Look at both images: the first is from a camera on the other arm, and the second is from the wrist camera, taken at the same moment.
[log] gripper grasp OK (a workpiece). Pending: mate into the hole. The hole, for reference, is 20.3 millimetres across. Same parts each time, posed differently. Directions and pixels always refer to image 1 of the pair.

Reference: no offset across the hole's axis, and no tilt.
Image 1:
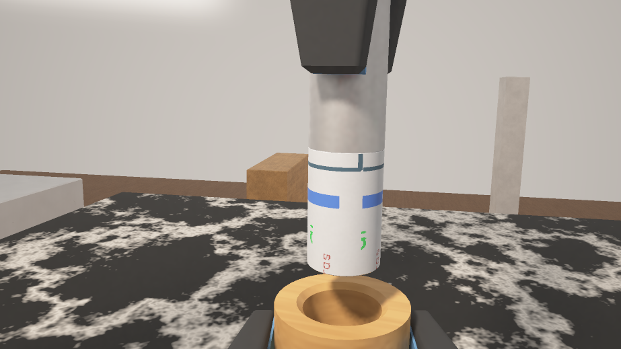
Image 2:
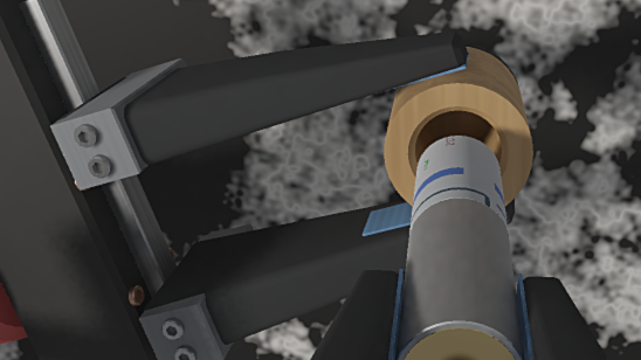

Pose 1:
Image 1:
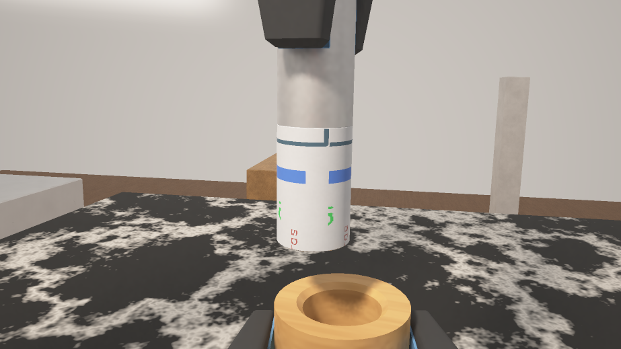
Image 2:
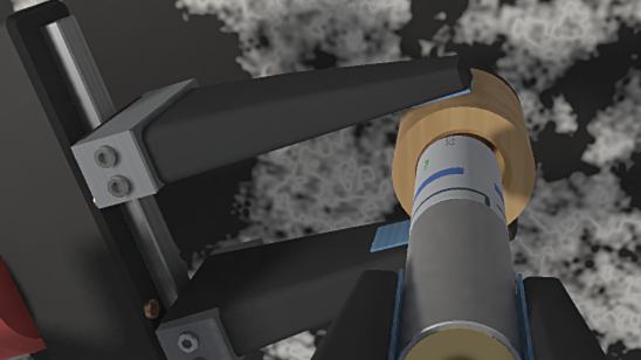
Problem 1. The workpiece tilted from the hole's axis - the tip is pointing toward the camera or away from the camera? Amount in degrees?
0°
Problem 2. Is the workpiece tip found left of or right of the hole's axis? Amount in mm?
left, 7.7 mm
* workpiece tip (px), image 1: [313, 239]
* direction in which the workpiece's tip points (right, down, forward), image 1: [-0.02, 0.99, 0.16]

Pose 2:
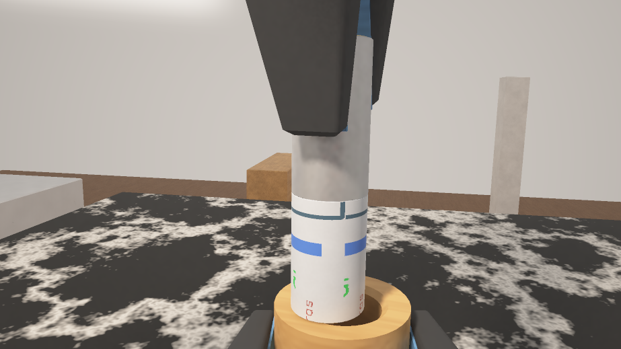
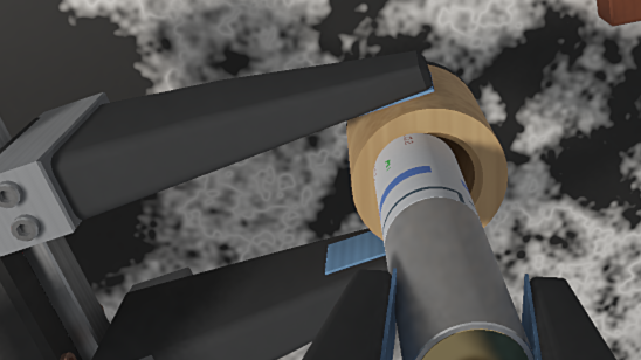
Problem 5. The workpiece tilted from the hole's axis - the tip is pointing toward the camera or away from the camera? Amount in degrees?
0°
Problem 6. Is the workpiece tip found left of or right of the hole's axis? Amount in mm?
left, 3.7 mm
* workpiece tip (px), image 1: [327, 305]
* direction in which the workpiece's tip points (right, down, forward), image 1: [-0.02, 0.99, 0.16]

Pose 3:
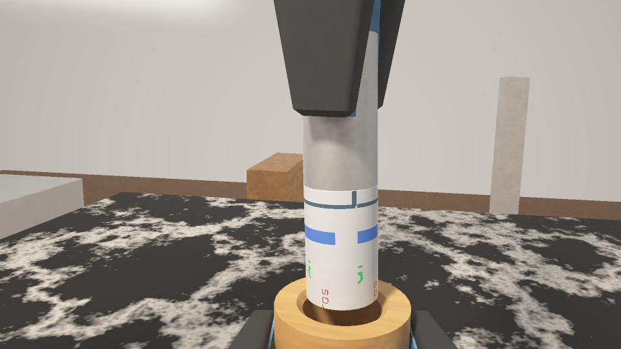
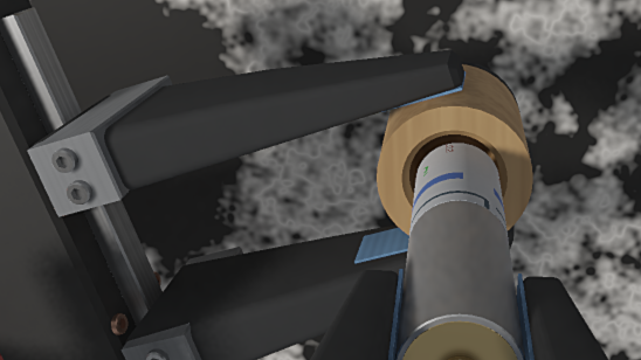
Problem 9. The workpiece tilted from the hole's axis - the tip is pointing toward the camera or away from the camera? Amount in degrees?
toward, 1°
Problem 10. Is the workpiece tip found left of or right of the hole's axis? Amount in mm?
left, 0.1 mm
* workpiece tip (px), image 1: [342, 294]
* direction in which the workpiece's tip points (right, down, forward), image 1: [0.02, 0.99, 0.14]

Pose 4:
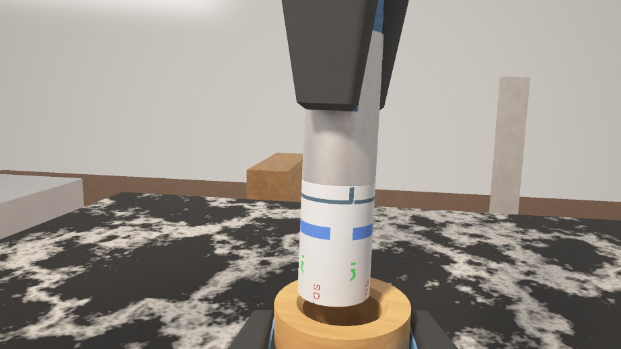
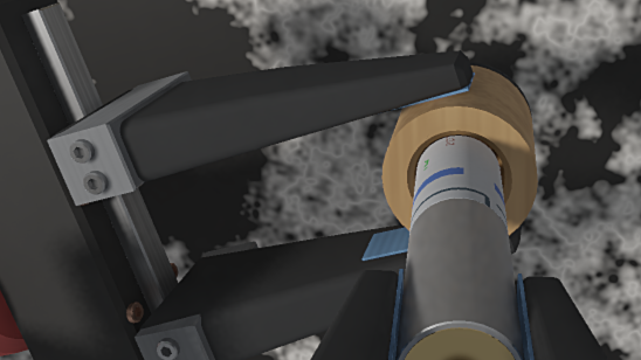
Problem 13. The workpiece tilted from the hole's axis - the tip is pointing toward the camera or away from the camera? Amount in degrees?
toward, 3°
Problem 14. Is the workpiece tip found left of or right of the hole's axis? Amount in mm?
left, 2.3 mm
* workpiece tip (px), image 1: [333, 292]
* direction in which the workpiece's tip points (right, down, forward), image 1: [-0.04, 0.99, 0.10]

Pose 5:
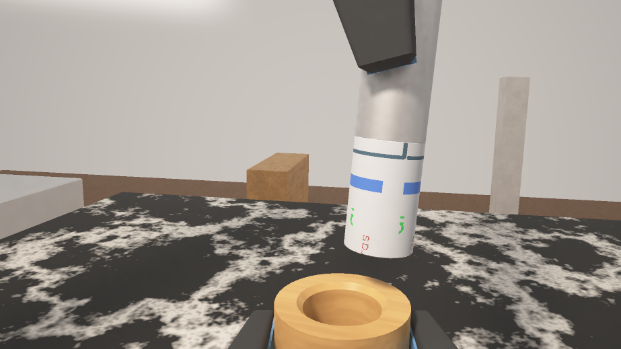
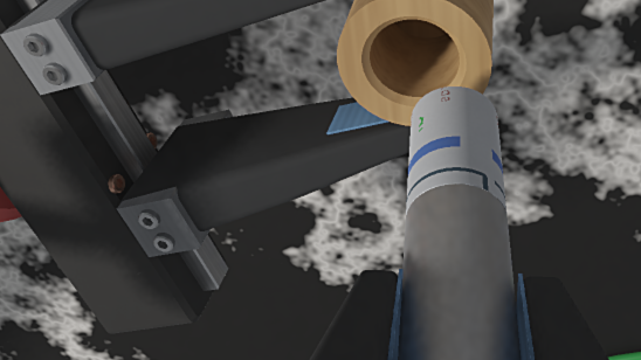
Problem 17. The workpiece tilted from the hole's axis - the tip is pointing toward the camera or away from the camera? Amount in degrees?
toward, 3°
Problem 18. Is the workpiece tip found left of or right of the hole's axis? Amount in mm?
right, 8.8 mm
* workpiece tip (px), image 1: [377, 247]
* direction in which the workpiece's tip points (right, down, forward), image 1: [-0.09, 0.99, 0.11]
